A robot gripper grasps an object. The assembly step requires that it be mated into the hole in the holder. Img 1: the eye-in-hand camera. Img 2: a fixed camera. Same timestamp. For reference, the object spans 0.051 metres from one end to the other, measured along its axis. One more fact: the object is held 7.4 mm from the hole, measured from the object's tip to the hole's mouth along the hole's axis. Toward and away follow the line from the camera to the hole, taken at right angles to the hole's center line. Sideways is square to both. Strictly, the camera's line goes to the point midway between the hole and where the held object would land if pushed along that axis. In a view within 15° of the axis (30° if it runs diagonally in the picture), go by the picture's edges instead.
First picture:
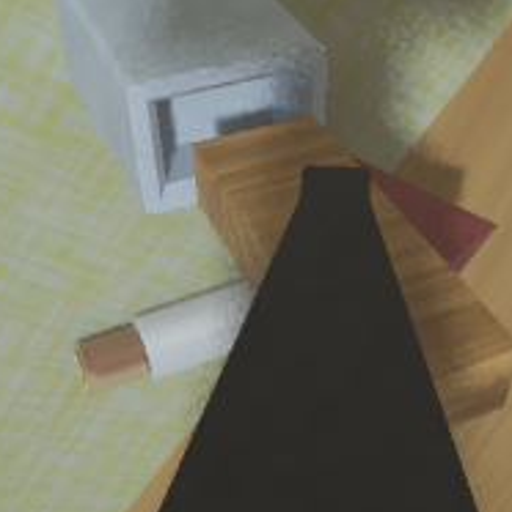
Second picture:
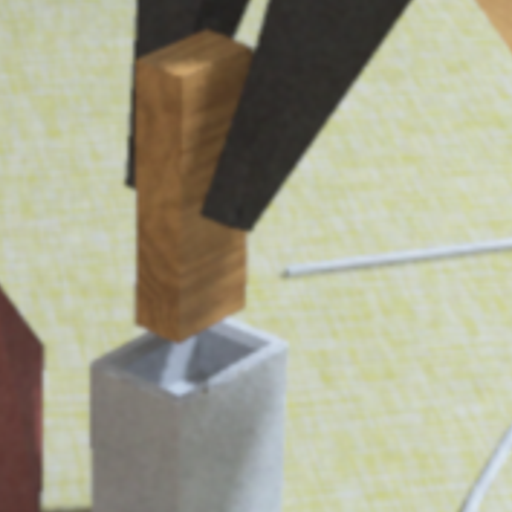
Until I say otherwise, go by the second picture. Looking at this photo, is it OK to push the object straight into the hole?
Yes. It's lined up and straight, so guide it straight in.

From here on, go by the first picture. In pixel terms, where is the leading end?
[254, 158]

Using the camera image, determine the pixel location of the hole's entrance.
[235, 133]

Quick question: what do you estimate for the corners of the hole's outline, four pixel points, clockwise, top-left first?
[159, 107], [302, 75], [301, 156], [169, 189]

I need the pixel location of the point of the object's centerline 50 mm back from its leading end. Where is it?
[437, 398]

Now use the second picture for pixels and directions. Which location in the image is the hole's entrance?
[189, 352]

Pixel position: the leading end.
[190, 316]

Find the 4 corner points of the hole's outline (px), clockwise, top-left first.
[119, 361], [200, 317], [259, 343], [179, 388]

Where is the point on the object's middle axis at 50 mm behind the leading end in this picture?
[195, 58]

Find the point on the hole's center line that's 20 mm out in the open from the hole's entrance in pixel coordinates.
[191, 253]

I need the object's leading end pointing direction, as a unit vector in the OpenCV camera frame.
[-0.05, 0.89, 0.45]

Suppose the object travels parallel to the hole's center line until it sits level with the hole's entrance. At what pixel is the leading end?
[190, 352]

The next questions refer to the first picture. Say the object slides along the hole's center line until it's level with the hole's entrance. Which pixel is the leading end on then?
[234, 133]
